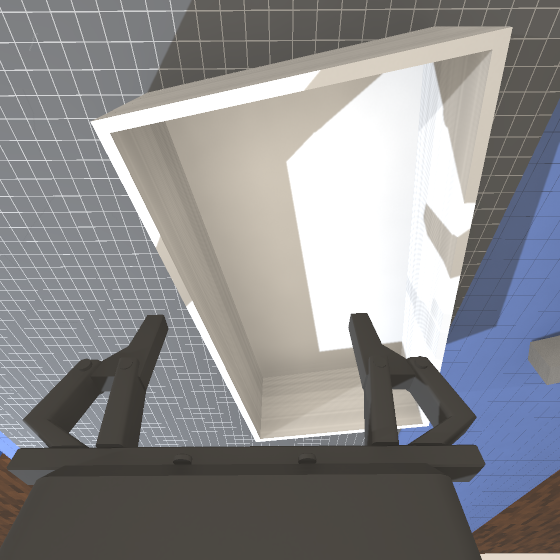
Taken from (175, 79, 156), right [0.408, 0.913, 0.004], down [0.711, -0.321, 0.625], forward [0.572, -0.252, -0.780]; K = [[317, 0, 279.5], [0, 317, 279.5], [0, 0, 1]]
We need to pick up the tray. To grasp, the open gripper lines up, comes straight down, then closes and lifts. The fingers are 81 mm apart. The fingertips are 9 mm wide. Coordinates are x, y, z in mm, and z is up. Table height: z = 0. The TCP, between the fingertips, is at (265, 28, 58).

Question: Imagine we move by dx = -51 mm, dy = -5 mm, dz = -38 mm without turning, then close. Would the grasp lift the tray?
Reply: Yes.
